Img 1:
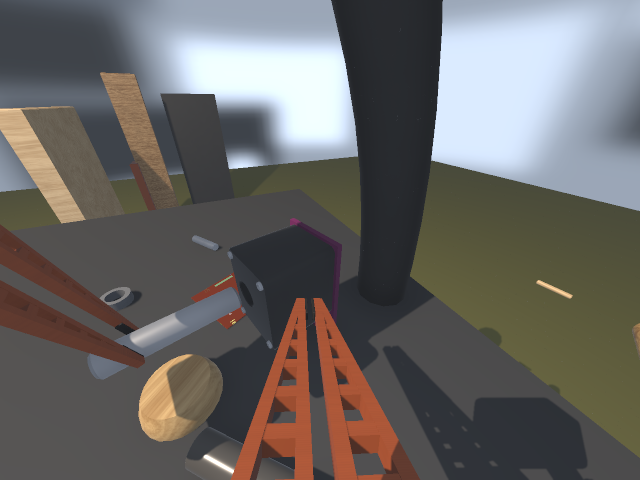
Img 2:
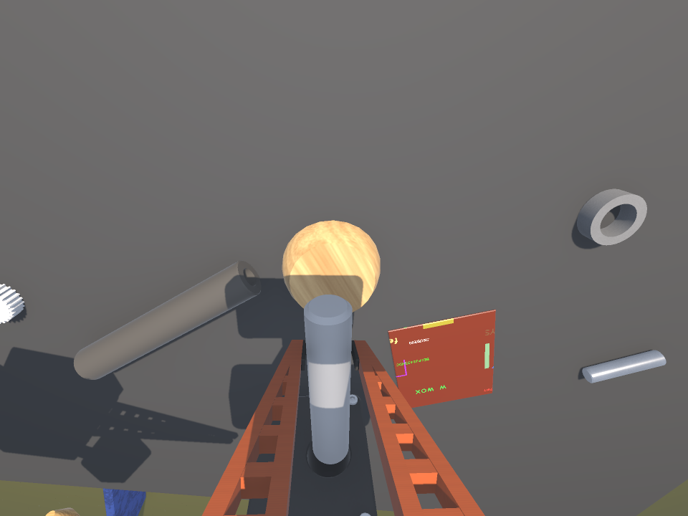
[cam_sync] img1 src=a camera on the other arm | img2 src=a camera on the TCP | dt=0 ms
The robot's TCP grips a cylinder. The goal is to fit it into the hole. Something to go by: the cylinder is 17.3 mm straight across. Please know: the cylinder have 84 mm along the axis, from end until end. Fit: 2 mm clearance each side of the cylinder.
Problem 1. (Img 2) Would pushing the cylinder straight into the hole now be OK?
Yes. It's lined up and straight, so guide it straight in.
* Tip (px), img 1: [237, 296]
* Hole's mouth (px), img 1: [246, 294]
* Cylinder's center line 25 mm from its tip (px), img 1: [203, 312]
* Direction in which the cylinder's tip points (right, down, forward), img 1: [0.76, -0.34, 0.56]
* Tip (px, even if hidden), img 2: [330, 447]
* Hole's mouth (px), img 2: [328, 453]
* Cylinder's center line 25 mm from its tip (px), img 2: [330, 414]
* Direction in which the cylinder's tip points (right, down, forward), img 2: [0.00, 0.88, 0.48]
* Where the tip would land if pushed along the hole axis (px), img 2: [330, 455]
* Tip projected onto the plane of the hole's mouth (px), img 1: [245, 292]
